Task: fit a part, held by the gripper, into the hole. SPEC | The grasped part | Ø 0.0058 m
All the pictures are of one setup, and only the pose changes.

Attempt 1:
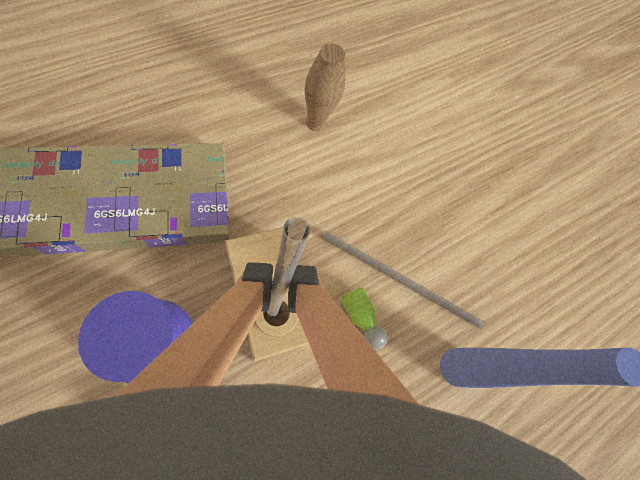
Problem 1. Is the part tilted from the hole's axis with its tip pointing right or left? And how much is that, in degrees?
0 deg

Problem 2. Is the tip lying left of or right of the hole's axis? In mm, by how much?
2.5 mm left

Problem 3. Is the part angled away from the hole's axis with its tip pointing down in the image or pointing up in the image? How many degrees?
0 deg

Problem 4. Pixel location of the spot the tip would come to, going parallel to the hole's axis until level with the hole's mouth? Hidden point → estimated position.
(272,312)

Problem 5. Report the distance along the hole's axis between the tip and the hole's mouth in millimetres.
Can't tell exactly when looking along the axis: probably 4 to 26 mm. A side view would settle it.

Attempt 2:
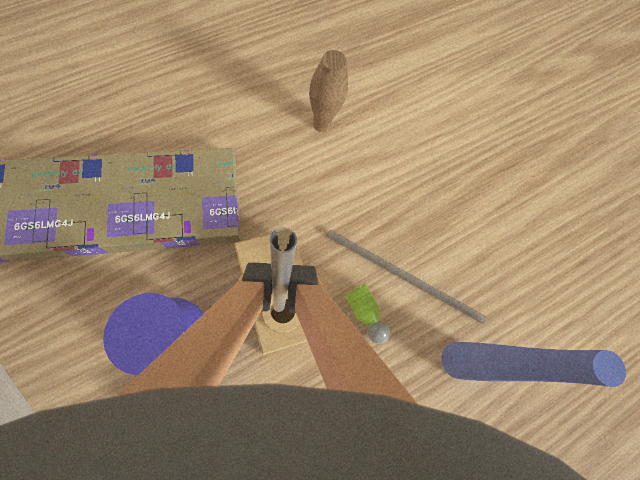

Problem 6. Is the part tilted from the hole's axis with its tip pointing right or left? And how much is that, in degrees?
0 deg

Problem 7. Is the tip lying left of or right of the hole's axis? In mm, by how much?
2.3 mm left

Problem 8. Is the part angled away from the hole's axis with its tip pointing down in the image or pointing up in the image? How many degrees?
0 deg

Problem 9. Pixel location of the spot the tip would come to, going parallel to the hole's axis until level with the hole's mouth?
(278,310)

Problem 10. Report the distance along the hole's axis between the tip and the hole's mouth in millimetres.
Can't tell exactly when looking along the axis: probably 18 to 41 mm. A side view would settle it.

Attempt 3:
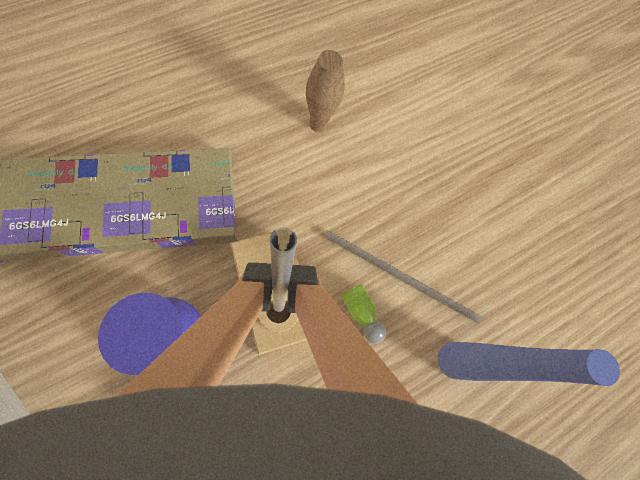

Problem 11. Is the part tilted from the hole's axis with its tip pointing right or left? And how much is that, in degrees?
0 deg

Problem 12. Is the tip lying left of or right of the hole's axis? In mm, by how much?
0.0 mm

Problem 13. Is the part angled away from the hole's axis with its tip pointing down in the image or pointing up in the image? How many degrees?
0 deg

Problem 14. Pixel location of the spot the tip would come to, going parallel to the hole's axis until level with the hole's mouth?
(278,310)

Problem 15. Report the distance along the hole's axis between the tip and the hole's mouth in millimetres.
Can't tell exactly when looking along the axis: probably 18 to 41 mm. A side view would settle it.

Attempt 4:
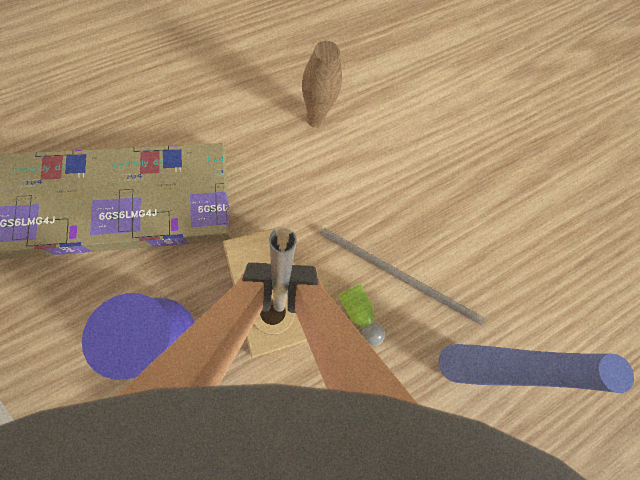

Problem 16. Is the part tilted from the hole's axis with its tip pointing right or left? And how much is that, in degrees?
0 deg

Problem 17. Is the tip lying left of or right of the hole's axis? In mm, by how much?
3.3 mm right

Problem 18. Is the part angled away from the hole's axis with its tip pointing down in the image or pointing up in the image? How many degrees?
0 deg

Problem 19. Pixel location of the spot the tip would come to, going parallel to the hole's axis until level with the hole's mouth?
(279,308)

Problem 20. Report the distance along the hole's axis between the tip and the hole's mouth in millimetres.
Can't tell exactly when looking along the axis: probably 9 to 32 mm. A side view would settle it.

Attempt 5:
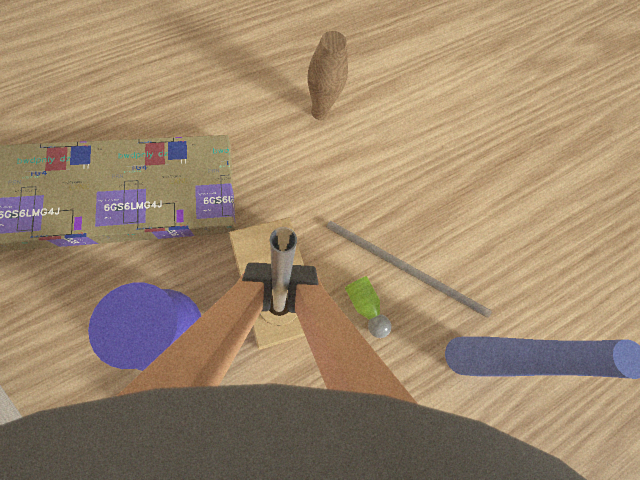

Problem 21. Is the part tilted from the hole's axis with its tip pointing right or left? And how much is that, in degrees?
0 deg

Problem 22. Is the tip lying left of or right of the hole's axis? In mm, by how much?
0.3 mm left

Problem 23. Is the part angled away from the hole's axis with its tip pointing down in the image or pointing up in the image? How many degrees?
0 deg

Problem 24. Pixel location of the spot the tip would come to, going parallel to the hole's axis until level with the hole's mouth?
(278,308)

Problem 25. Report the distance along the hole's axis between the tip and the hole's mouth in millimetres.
Can't tell exactly when looking along the axis: probably 6 to 29 mm. A side view would settle it.

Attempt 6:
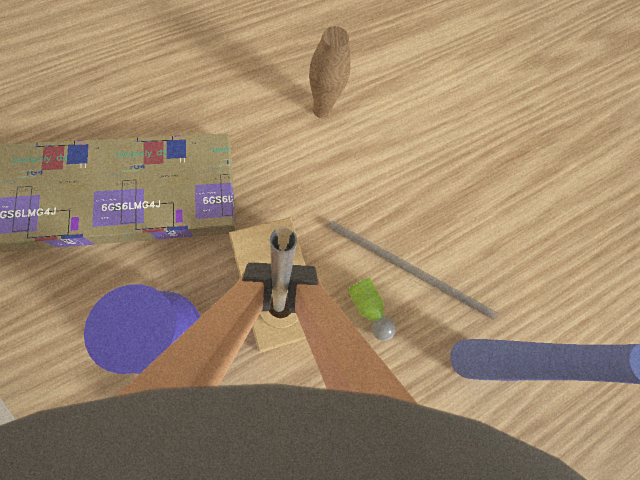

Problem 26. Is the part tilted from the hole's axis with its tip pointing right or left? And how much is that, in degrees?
0 deg

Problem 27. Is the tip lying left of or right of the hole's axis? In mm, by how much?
1.0 mm left

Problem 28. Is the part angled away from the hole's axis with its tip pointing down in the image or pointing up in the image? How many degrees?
0 deg

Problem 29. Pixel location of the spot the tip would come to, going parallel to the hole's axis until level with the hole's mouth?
(278,307)

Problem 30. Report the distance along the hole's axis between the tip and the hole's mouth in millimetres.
Can't tell exactly when looking along the axis: probably 1 to 23 mm. A side view would settle it.

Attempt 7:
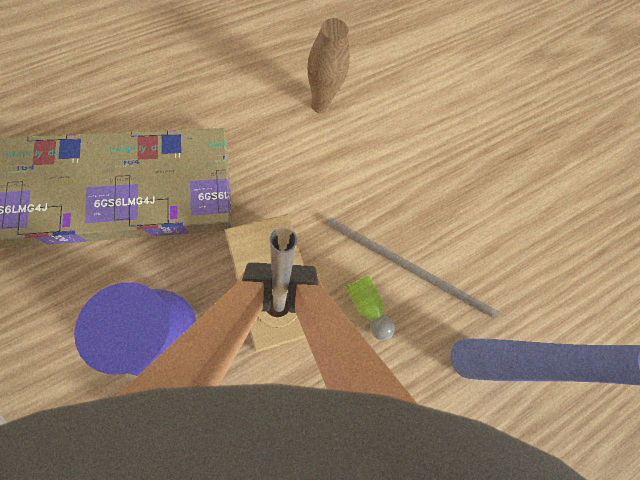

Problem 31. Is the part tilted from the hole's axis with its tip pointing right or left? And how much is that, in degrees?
0 deg

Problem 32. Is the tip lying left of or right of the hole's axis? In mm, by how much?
0.6 mm right

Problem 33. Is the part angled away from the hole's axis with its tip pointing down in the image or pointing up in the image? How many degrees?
0 deg

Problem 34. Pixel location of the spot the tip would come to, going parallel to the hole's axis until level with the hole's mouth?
(278,306)

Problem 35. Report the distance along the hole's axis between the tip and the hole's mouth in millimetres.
Can't tell exactly when looking along the axis: probably 0 to 18 mm. A side view would settle it.

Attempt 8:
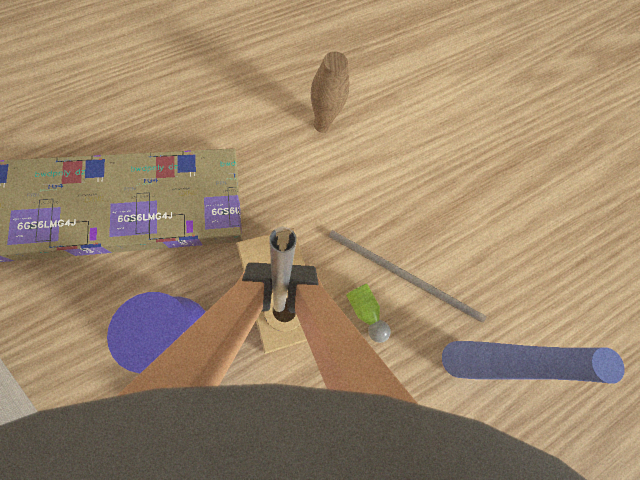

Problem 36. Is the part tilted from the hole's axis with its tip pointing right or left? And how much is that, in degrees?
0 deg

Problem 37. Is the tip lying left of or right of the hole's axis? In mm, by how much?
3.4 mm left

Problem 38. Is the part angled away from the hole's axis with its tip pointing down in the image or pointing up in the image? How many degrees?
0 deg

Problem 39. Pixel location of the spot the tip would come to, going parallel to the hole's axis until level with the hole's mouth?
(278,310)

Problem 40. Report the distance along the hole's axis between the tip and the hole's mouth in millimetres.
Can't tell exactly when looking along the axis: probably 19 to 43 mm. A side view would settle it.
